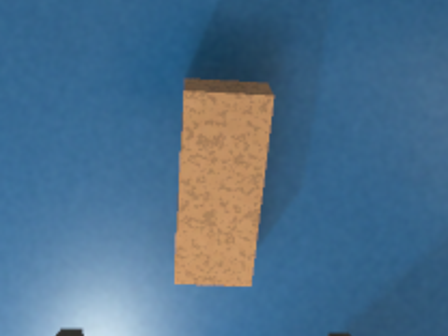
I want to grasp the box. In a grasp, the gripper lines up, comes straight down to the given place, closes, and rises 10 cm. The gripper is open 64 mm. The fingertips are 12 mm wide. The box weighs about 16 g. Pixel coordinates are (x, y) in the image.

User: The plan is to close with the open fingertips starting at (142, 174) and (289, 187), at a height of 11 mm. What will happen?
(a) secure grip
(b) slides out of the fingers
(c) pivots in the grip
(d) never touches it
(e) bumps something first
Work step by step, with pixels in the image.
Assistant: Way in: clear.
The fingers overlap it by 10 mm from their tips.
Width at the pads: 34 mm
Once gripped, the pads press on it head-on.
Weight: about 16 g
Center of mass: (219, 187), 3 mm horizontally from the middle of where it's gripped
The pads can hold that.
Answer: a
